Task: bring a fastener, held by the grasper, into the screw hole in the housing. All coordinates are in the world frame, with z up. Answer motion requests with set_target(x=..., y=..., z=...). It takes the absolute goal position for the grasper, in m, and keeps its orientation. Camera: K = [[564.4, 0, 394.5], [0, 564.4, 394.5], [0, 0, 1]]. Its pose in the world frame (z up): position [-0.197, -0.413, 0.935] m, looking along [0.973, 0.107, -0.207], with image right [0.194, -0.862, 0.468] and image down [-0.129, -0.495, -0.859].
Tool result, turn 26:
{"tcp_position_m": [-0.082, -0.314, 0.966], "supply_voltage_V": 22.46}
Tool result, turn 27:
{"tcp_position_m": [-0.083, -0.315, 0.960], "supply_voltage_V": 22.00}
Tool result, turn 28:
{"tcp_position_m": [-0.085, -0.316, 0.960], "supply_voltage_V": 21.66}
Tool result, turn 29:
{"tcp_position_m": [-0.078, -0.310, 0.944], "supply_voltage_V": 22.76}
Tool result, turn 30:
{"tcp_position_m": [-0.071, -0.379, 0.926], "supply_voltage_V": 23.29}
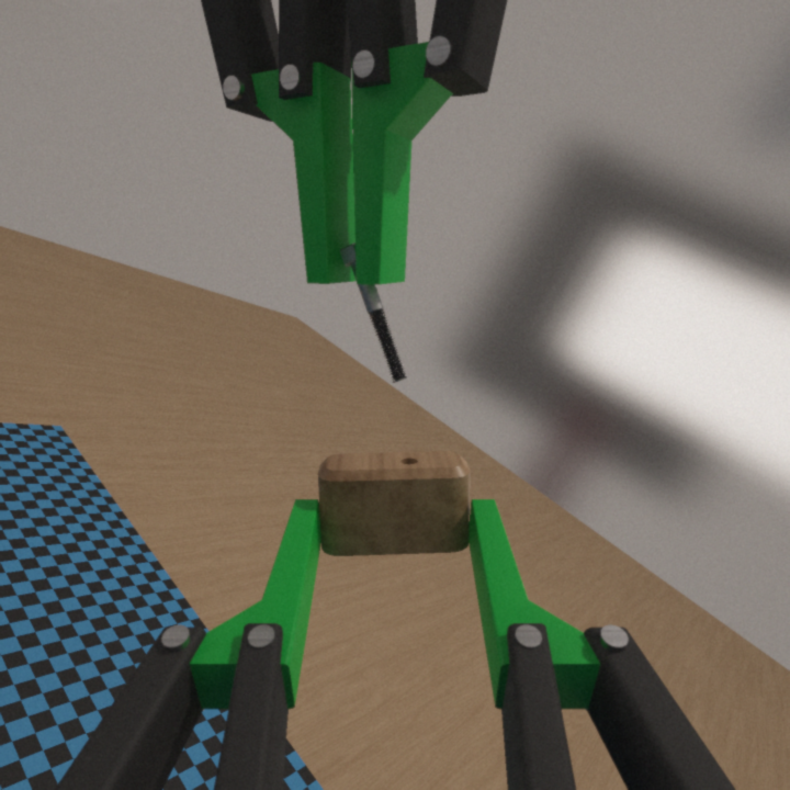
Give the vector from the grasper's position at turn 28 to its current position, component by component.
[0.014, -0.063, -0.034]
